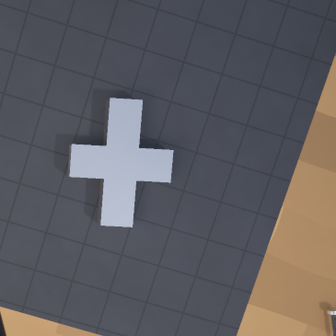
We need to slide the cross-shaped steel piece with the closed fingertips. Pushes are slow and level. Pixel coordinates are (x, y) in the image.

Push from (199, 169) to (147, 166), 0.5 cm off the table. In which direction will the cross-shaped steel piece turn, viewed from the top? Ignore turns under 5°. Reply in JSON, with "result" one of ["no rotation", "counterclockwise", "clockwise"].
{"result": "no rotation"}
